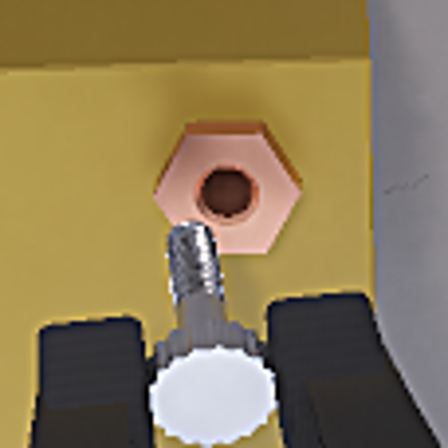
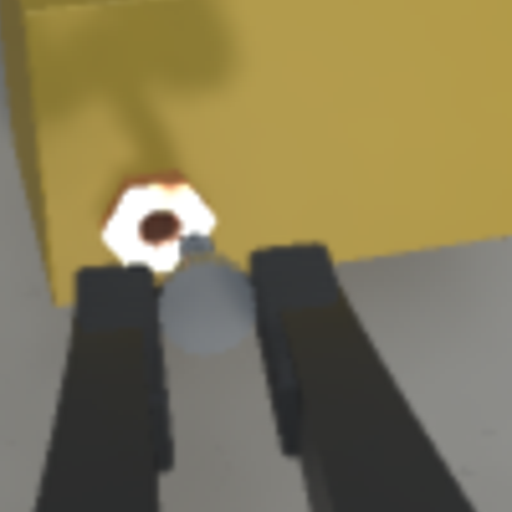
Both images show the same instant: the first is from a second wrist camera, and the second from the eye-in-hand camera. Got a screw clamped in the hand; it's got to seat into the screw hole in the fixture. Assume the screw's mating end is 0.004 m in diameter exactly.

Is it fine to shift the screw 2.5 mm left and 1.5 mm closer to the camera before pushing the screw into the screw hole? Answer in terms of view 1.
Not yet. That move goes the wrong way. Swing the screw's back end 9.9° left and 13.3° closer to the camera, pivoting on its tip. Shift the screw 2.5 mm right and 1.5 mm closer to the camera. Then guide it straight in.
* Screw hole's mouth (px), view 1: (226, 195)
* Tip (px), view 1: (190, 238)
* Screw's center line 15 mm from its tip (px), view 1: (208, 364)
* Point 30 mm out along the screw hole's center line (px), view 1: (208, 363)
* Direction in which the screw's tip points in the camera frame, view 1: [-0.10, -0.62, 0.78]
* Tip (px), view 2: (195, 247)
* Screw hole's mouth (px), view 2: (159, 228)
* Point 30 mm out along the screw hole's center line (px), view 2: (220, 394)
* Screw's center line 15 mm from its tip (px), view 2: (204, 295)
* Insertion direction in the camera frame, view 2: [-0.22, -0.51, 0.83]
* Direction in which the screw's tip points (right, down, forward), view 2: [-0.08, -0.29, 0.95]
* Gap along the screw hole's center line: 6.3 mm
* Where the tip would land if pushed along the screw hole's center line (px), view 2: (183, 216)
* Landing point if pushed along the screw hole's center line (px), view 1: (194, 207)
